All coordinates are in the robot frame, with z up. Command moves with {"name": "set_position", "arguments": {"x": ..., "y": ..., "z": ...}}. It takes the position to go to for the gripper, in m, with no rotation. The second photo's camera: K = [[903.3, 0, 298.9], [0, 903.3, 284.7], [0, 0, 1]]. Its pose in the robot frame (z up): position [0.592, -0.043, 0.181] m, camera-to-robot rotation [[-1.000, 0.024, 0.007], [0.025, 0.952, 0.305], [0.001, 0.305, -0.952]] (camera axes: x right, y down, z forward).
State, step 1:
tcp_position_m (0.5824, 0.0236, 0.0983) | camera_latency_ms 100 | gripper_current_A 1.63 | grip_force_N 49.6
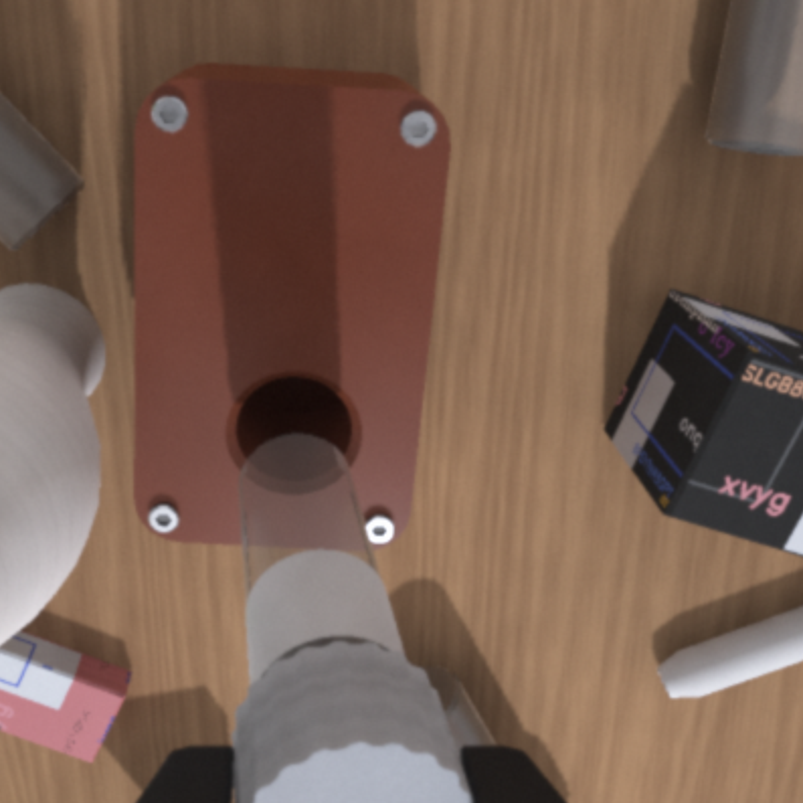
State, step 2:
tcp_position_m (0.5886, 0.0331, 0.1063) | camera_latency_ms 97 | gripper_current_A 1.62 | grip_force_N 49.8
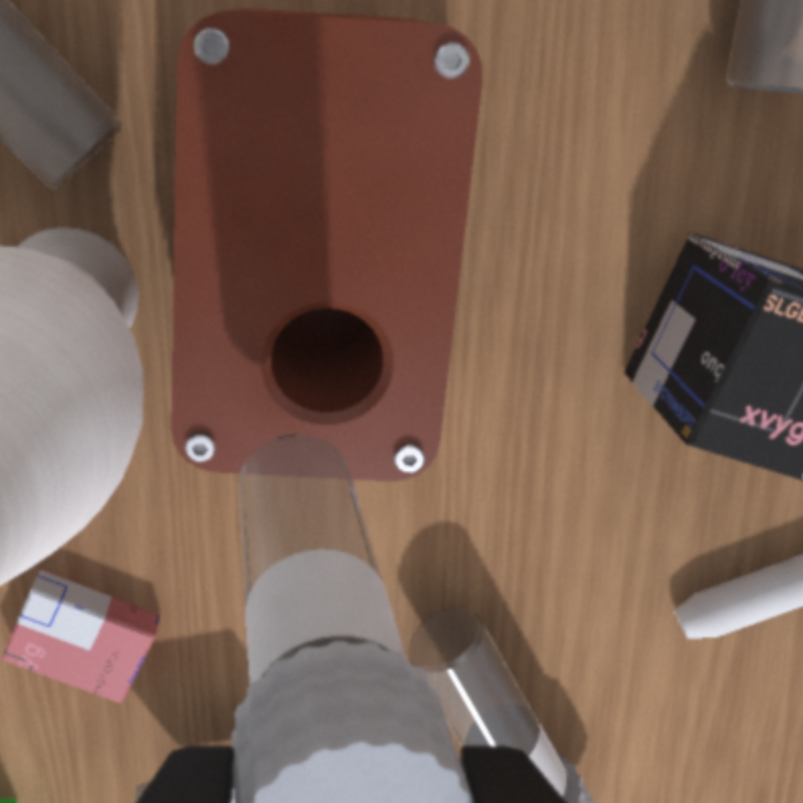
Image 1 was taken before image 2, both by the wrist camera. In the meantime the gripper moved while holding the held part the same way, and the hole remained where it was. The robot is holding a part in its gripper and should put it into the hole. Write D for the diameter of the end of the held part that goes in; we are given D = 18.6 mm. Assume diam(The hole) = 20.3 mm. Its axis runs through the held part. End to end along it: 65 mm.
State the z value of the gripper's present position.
0.1063 m

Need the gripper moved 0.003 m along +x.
{"name": "set_position", "arguments": {"x": 0.5916, "y": 0.0331, "z": 0.1063}}

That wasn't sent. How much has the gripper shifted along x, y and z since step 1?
(0.0062, 0.0095, 0.0080)
